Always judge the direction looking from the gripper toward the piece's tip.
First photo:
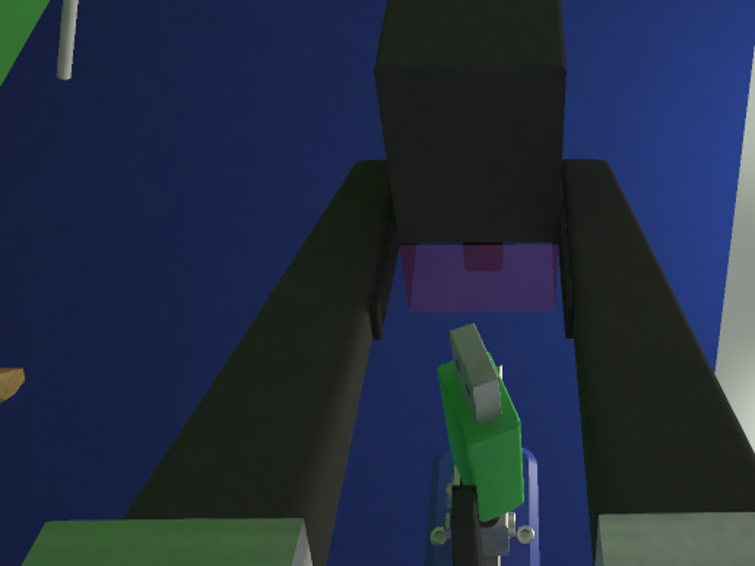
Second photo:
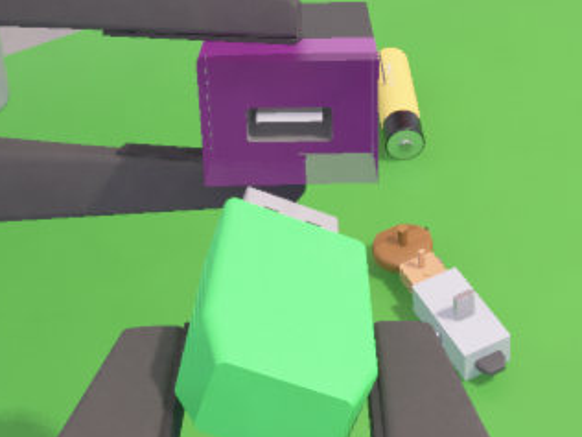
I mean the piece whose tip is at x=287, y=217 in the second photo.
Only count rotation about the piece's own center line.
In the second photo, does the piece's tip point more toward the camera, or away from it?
Away
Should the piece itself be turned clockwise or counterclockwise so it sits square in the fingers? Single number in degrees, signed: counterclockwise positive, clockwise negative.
21.5
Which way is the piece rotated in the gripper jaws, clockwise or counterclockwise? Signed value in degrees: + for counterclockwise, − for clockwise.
-21.5
